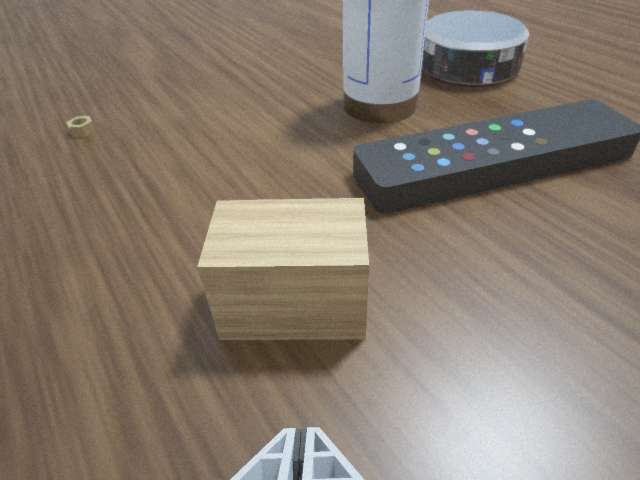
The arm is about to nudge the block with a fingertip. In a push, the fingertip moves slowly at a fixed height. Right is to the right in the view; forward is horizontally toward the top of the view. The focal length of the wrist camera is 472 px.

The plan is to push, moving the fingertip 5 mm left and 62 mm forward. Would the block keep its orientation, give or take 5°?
Yes.

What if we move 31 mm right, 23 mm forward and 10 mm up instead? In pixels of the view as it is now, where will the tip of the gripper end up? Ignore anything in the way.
(392, 358)

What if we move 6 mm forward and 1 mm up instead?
(302, 417)
